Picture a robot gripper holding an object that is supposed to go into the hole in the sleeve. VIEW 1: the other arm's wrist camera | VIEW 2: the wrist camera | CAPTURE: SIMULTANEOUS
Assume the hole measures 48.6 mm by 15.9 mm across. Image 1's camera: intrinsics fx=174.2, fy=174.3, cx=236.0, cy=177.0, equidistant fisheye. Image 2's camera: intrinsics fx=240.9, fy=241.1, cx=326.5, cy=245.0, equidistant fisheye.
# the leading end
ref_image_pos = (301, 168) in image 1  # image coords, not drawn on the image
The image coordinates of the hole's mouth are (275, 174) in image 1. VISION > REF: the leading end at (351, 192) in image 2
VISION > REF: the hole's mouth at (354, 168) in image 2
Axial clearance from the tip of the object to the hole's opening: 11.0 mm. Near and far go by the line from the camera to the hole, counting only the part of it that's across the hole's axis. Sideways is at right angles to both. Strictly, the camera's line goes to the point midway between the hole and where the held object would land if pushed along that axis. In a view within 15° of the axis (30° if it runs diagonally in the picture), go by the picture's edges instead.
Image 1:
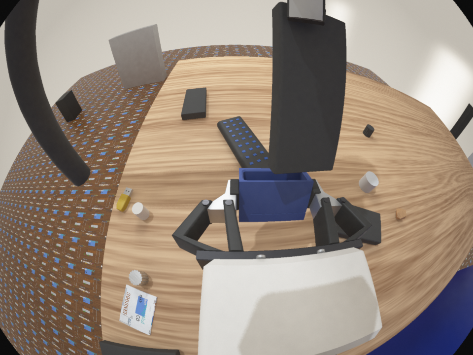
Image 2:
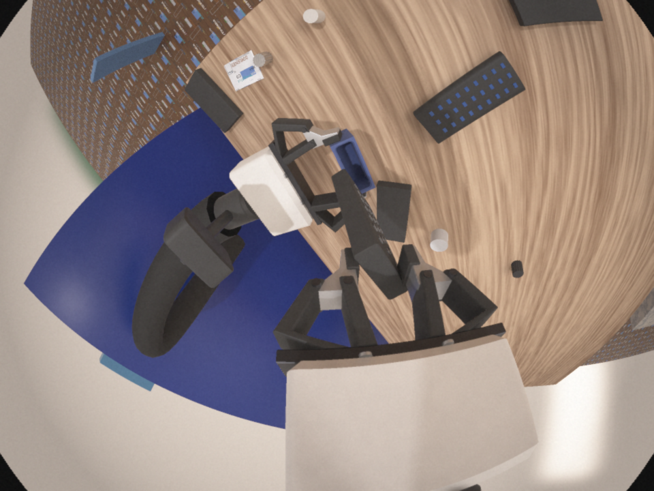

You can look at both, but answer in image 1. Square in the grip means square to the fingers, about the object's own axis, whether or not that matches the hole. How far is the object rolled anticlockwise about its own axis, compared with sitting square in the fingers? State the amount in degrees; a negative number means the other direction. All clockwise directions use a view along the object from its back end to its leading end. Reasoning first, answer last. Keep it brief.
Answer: Across its leading end, its midline runs from (270, 169) to (327, 166)
Square in the fingers, that would run from (270, 162) to (333, 174)
So it's rolled about 32° anticlockwise
So: 32
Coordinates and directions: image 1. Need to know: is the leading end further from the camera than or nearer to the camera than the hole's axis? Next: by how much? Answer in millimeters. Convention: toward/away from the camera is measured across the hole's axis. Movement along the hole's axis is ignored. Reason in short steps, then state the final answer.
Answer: Image 1: leading end at (301, 168), hole at (275, 174)
Image 2: leading end at (351, 192), hole at (354, 168)
Let g be the gap along the axis, d the offset away from image 1's camera, and s the offset to the right in image 1
s ≈ 18.4 mm
In image 1 it looks 6.6 mm out along the axis: 0.9 g + 0.44 d - 0.03 s = 6.6
In image 2 it looks -12.9 mm across the axis (right is positive): 0.92 d - 0.4 s = -12.9
Solving: g = 10.9 mm, d = -6.0 mm
So: 6.0 mm nearer
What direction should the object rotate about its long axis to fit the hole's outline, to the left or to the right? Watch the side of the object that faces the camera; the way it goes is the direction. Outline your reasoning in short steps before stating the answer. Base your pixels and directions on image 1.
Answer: Across its leading end, its midline runs from (270, 169) to (327, 166)
Matched to the hole, that would run from (269, 167) to (329, 168)
So it's rolled about 8° to the right
So: Left
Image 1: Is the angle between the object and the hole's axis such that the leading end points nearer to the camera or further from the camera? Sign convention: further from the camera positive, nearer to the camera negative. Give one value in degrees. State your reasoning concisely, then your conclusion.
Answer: If it were straight, the object would be seen about 67° from end-on
It's seen about 67° from end-on
Its back end leans 67 - 67 = 0°
So: 0
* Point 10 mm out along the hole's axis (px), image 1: (276, 162)
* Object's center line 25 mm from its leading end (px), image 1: (306, 132)
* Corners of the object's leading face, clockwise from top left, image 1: (267, 165), (322, 163), (332, 170), (274, 174)
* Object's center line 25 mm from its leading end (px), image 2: (356, 205)
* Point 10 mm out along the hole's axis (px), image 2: (356, 171)
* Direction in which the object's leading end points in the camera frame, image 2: [-0.09, -0.62, 0.78]
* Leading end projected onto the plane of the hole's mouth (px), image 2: (349, 187)
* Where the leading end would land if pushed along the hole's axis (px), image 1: (299, 181)
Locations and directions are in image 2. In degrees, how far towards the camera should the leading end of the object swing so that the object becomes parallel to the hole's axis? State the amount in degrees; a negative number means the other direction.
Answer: 0
